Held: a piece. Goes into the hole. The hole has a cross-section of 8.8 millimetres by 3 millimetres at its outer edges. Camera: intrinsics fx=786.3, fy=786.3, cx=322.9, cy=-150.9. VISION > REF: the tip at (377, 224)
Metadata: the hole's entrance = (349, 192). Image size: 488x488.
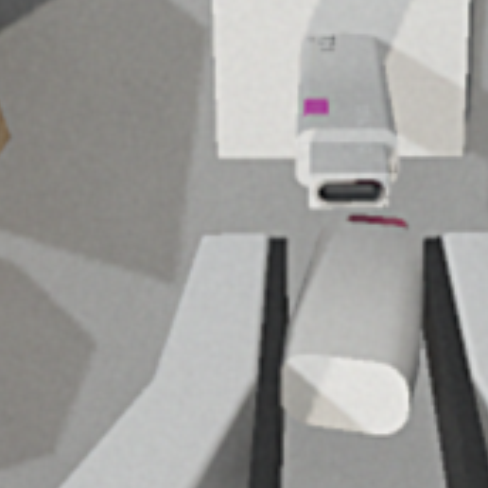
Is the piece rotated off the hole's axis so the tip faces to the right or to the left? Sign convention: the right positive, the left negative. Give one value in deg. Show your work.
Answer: Tip at (377, 224)
30 mm back along its center line: (346, 376)
If it were straight, that would be at (400, 432)
The difference has a component of 48.9 px to the left
At about 10.3 px/mm, that's 48.9 / 10.3 = 4.7 mm
Its back end leans asin(4.7 / 30) = 9° that way, so its tip points to the right
Answer: +9
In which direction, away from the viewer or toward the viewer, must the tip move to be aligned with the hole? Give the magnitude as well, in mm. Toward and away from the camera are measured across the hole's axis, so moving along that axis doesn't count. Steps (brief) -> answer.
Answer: Tip at (377, 224), hole at (349, 192)
Gap along the axis ≈ 3.6 mm
Pushed straight in, it lands at (375, 206)
Its miss has a component of 16.3 px away from the viewer
Scale that way ≈ 6.37 px/mm
Offset = 16.3 / 6.37 = 2.6 mm
Answer: Toward, 2.6 mm
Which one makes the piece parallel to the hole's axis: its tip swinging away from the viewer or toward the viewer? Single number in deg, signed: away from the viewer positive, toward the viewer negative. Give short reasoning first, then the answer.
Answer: If it were straight, the piece would be seen about 38° from end-on
It's seen about 27° from end-on
Its back end leans 38 - 27 = 11° toward the viewer, so its tip points away from the viewer
Answer: -11
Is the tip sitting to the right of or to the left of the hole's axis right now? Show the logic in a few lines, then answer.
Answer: Tip at (377, 224), hole at (349, 192)
Gap along the axis ≈ 3.6 mm
Pushed straight in, it lands at (375, 206)
Its miss has a component of 24.9 px to the right
Scale that way ≈ 7.21 px/mm
Offset = 24.9 / 7.21 = 3.5 mm
Answer: Right
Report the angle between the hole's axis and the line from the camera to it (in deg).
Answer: 36 degrees
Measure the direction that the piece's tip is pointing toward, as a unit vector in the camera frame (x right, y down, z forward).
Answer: [0.17, -0.02, 0.99]
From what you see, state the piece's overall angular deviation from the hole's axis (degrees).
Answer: 15 degrees
